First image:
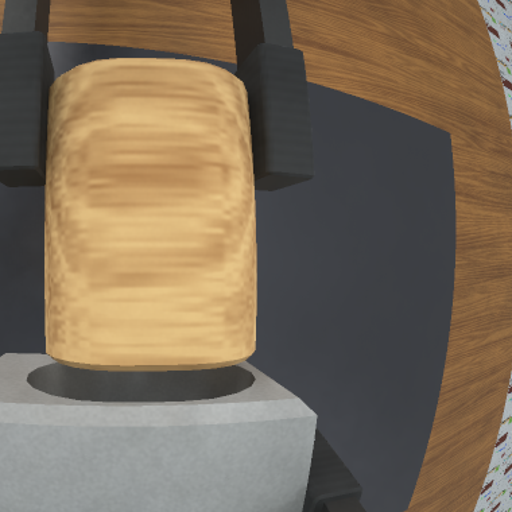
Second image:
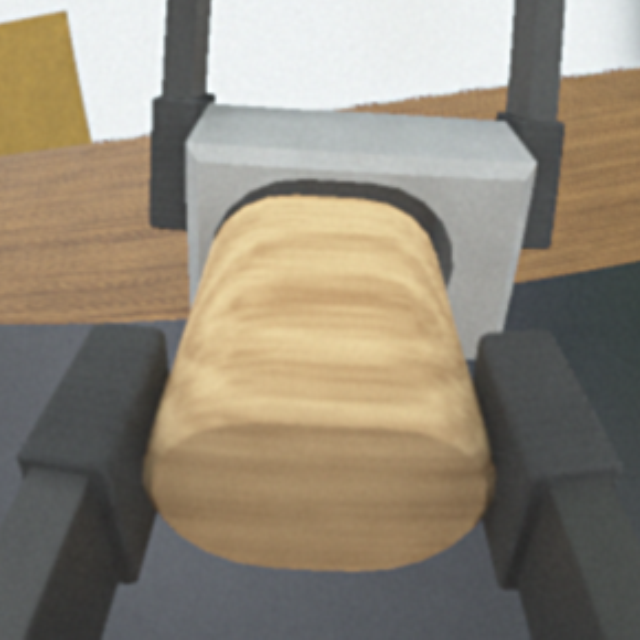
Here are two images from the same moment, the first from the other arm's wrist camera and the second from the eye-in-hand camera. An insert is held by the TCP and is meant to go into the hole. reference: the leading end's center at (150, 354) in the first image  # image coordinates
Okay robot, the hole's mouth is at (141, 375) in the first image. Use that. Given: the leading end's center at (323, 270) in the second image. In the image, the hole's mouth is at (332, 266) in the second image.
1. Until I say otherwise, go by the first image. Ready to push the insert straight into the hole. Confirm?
No. Move the insert 2 mm left. Then slide it straight in.
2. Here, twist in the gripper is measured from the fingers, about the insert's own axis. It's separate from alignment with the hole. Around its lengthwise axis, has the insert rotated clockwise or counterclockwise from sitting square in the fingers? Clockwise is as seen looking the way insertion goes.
clockwise
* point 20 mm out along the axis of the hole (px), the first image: (141, 270)
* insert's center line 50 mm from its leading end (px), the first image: (148, 95)
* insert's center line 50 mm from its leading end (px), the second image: (319, 500)
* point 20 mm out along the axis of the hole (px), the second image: (331, 333)
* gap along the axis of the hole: 4 mm
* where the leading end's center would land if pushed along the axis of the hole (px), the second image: (323, 257)
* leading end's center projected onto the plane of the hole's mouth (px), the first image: (150, 377)
